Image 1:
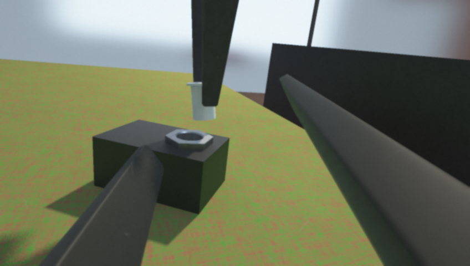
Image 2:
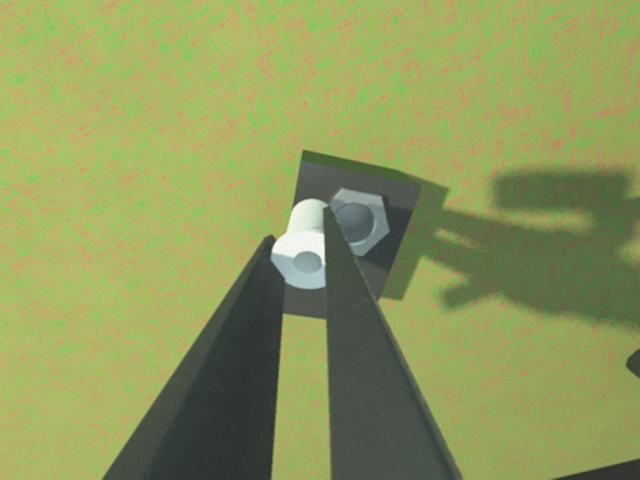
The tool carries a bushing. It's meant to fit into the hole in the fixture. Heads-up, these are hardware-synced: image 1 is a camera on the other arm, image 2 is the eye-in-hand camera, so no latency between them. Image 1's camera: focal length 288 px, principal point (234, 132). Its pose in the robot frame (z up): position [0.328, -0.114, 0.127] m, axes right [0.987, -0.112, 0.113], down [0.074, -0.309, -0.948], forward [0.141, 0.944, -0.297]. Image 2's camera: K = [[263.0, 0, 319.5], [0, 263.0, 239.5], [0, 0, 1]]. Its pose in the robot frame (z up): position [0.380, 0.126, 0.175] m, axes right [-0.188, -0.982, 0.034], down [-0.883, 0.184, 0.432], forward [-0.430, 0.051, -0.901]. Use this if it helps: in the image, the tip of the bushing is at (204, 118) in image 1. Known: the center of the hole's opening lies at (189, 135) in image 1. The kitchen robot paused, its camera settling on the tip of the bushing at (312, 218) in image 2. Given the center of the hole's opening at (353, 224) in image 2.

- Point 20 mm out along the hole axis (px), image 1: (191, 112)
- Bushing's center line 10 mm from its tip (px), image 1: (203, 107)
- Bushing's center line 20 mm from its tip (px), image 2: (309, 243)
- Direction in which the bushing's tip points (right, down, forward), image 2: [0.03, -0.57, 0.82]
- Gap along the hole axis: 11 mm
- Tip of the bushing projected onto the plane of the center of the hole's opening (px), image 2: (312, 211)
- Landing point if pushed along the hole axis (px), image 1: (203, 130)
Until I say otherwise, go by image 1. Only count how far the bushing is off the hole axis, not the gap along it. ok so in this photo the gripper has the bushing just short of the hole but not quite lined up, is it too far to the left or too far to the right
too far to the right
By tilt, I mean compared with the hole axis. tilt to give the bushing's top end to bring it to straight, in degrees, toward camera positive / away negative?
+6°
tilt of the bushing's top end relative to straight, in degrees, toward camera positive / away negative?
-6°
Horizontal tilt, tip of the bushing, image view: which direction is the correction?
Left
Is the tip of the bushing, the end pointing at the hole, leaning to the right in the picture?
Yes
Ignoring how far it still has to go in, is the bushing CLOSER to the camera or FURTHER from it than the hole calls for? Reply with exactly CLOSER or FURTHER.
FURTHER
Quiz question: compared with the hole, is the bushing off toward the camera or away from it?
Away from it
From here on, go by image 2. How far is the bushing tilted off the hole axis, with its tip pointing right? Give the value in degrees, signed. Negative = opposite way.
+6
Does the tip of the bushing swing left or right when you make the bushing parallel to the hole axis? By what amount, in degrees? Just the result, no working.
6° left
